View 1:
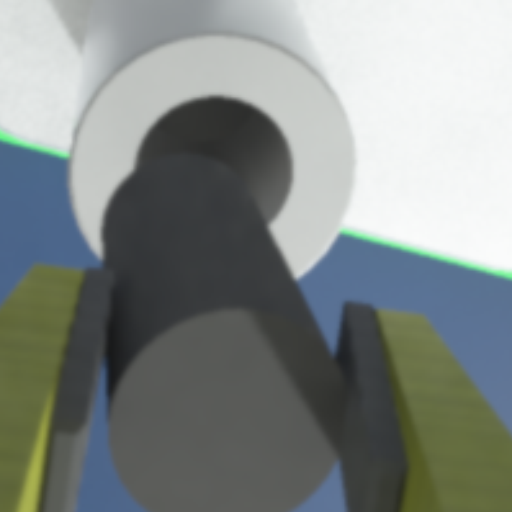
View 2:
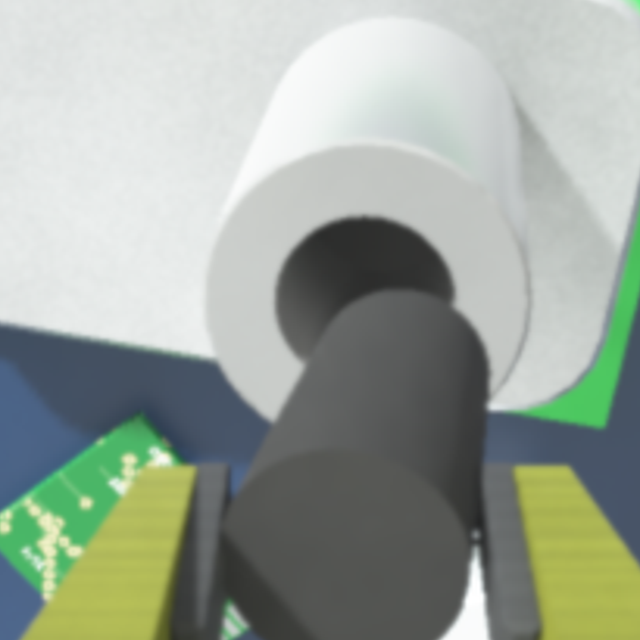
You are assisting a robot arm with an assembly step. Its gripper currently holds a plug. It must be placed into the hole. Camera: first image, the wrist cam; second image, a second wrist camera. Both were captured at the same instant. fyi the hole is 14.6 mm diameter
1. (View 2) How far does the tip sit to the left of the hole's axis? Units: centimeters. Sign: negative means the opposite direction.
-0.35
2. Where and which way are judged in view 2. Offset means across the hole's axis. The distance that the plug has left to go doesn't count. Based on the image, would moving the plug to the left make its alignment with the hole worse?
No
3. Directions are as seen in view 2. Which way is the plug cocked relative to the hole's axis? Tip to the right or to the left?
right
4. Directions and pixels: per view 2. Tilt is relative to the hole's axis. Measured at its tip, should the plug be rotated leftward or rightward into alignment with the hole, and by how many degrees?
Leftward, 4°
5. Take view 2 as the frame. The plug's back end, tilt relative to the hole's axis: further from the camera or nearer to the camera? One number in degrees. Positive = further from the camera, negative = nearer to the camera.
1
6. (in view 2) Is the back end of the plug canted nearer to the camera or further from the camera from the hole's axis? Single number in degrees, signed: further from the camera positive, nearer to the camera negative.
1
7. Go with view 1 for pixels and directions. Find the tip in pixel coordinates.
(180, 228)
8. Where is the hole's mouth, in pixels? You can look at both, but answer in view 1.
(214, 172)
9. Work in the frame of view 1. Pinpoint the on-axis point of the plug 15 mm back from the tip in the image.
(202, 314)
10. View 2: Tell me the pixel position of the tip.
(402, 374)
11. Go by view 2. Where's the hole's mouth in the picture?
(365, 304)
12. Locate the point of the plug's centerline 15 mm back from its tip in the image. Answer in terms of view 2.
(375, 461)
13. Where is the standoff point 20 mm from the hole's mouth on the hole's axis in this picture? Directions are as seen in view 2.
(347, 403)
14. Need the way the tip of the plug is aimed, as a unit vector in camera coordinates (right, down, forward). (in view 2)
[0.16, -0.48, 0.86]
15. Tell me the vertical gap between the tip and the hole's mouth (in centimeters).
1.41
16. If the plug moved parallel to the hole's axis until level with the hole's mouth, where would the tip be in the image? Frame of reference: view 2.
(409, 306)
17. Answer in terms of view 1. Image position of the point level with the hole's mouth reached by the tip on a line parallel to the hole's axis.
(175, 167)
